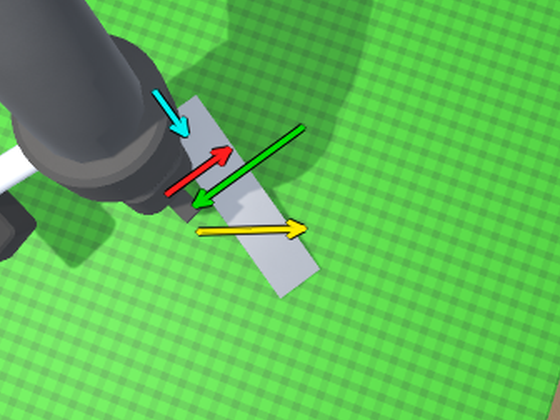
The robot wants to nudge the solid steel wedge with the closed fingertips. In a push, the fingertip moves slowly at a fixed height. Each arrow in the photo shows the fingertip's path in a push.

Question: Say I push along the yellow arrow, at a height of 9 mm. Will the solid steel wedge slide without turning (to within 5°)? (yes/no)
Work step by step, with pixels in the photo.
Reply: The push goes from [199, 231] to [302, 228].
In the photo, it goes mostly right.
The center of mass is at [222, 175].
The push's line passes below the center of mass.
Pushing right, below the center of mass, turns it counterclockwise.
Answer: no
